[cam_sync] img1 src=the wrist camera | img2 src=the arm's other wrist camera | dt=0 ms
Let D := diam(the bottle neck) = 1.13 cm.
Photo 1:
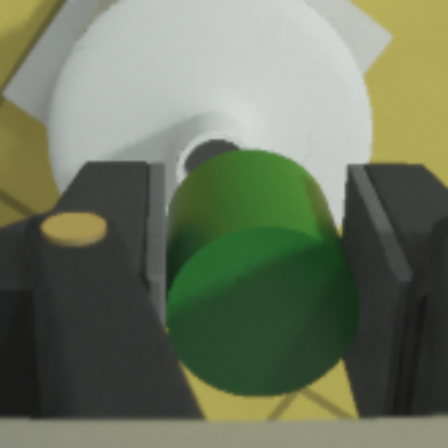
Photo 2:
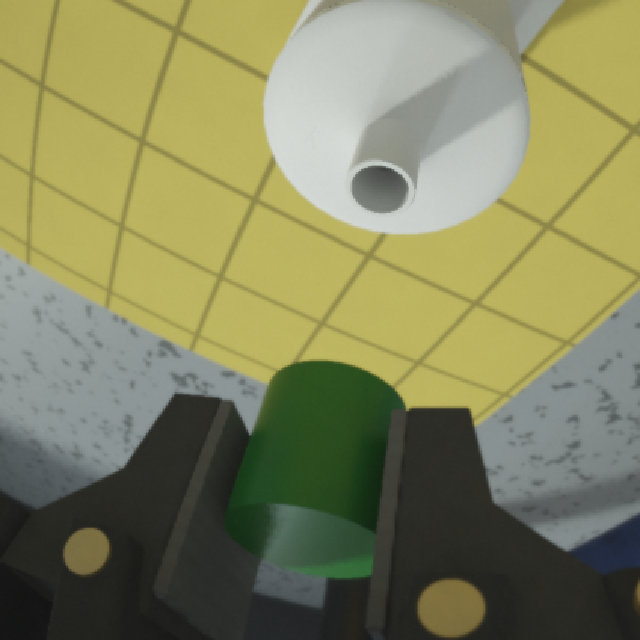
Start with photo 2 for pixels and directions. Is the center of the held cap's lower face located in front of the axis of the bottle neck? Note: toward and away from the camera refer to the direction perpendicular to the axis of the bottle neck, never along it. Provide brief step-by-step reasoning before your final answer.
Photo 2: leading end at (336, 407), bottle neck at (379, 190)
Photo 1: leading end at (248, 226), bottle neck at (217, 172)
Let g be the gap along the axis, d the offset away from photo 2's camera, and s the offset to the right in photo 2
s ≈ 0.2 mm
In photo 2 it looks 25.6 mm out along the axis: 0.6 g + 0.8 d = 25.6
In photo 1 it looks 5.8 mm out along the axis: 0.28 g - 0.85 d - 0.46 s = 5.8
Solving: g = 36.1 mm, d = 4.9 mm
So: No

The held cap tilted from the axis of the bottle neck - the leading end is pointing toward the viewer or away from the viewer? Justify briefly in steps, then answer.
Leading end at (336, 407)
10 mm back along its center line: (320, 478)
If it were straight, that would be at (323, 483)
The difference has a component of 3.7 px toward the viewer
At about 3.7 px/mm, that's 3.7 / 3.7 = 1.0 mm
Its back end leans asin(1.0 / 10) = 6° that way, so its leading end points away from the viewer
So: Away

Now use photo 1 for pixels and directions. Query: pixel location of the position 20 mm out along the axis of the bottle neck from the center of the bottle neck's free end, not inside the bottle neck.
(225, 219)

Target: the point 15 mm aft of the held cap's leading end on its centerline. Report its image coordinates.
(260, 298)

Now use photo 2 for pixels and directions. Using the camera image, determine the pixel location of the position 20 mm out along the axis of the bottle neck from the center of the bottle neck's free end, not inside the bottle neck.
(359, 280)

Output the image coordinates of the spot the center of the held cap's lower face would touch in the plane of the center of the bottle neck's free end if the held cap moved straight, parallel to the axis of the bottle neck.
(375, 214)

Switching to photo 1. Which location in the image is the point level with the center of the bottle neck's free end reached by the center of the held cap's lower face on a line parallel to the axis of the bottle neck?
(227, 138)
